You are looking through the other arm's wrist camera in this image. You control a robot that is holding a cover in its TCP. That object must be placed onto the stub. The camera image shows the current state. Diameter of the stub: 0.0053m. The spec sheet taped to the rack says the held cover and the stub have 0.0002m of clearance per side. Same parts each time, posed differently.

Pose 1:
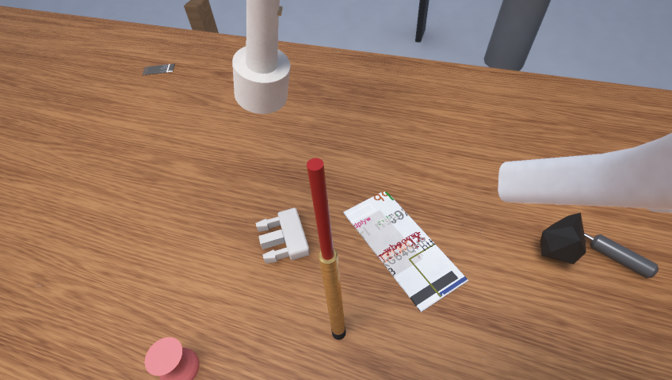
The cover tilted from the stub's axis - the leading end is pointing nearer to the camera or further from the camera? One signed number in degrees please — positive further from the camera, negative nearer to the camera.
10
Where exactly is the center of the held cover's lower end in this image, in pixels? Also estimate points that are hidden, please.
[261, 95]
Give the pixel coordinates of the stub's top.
[315, 164]
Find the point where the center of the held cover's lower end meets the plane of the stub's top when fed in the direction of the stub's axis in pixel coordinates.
[268, 125]
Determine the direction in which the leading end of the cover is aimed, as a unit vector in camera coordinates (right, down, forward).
[-0.18, 0.53, 0.83]
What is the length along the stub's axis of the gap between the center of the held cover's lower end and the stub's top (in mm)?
12.6 mm

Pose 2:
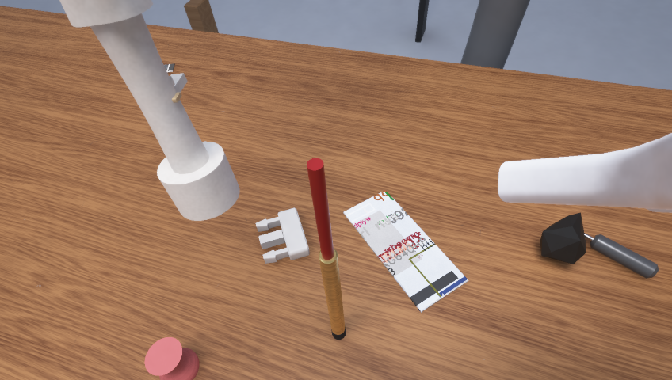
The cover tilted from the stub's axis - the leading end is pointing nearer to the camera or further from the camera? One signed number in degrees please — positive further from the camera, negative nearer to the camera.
-8
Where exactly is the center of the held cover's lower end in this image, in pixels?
[210, 198]
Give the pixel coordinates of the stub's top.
[315, 164]
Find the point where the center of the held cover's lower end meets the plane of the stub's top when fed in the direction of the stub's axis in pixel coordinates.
[218, 214]
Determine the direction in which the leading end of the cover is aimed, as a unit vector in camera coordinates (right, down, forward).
[0.15, 0.72, 0.68]
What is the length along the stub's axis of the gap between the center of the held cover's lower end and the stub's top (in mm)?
7.3 mm

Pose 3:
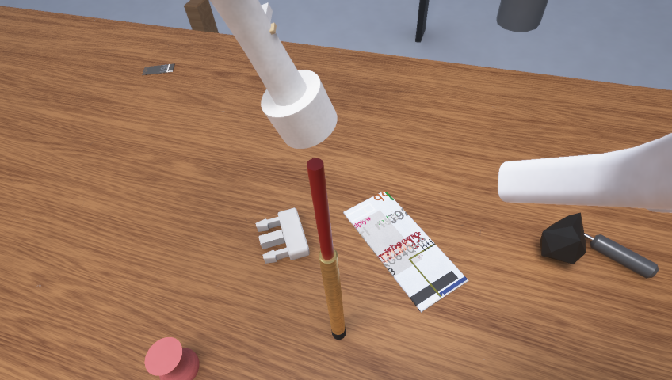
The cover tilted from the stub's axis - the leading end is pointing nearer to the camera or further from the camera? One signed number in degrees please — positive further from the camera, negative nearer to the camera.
2
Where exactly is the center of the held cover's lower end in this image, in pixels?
[309, 126]
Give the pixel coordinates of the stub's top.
[315, 164]
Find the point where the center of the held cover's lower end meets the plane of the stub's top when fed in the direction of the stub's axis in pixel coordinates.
[315, 164]
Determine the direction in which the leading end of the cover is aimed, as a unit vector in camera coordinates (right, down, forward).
[0.34, 0.54, 0.77]
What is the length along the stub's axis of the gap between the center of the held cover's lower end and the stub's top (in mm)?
15.4 mm

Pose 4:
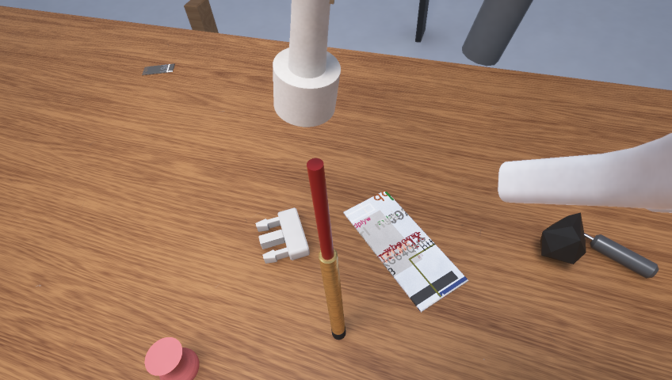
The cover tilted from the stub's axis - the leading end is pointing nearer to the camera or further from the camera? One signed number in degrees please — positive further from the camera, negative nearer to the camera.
6
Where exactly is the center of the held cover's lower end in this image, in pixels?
[304, 105]
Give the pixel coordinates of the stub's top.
[315, 164]
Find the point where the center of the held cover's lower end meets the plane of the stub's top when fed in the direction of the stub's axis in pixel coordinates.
[312, 160]
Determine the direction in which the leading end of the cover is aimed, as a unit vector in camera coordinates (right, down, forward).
[-0.11, 0.58, 0.81]
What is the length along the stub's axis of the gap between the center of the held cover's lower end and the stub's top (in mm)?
21.2 mm

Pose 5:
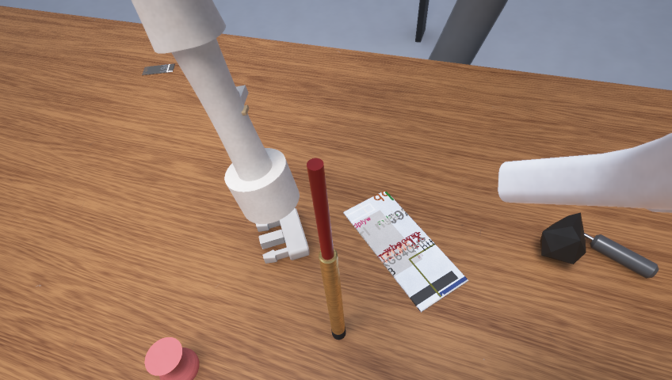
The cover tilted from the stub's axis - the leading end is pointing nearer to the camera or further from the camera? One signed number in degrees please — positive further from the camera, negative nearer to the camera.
-7
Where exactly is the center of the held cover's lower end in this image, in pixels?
[271, 202]
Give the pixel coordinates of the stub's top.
[315, 164]
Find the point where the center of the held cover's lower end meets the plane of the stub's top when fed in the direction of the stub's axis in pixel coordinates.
[272, 205]
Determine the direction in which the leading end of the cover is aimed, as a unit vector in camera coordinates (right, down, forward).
[0.22, 0.69, 0.69]
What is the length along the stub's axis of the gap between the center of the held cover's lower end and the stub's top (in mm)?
1.6 mm

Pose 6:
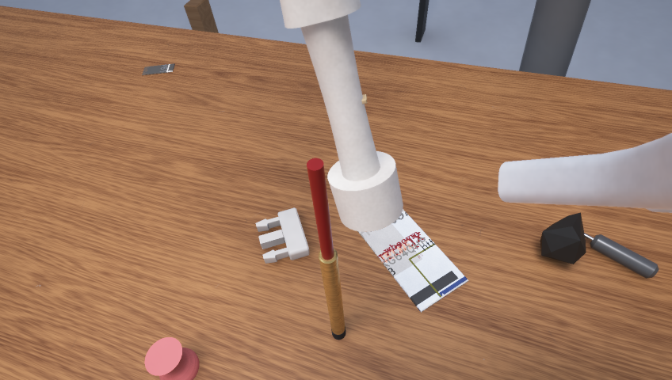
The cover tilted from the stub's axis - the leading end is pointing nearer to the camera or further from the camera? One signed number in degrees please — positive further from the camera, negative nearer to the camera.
-15
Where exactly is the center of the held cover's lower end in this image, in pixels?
[371, 210]
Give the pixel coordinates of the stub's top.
[315, 164]
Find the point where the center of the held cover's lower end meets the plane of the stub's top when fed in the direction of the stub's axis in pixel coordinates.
[370, 223]
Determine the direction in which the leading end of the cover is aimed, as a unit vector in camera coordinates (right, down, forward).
[0.24, 0.79, 0.57]
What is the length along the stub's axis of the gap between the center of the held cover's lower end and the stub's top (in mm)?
6.1 mm
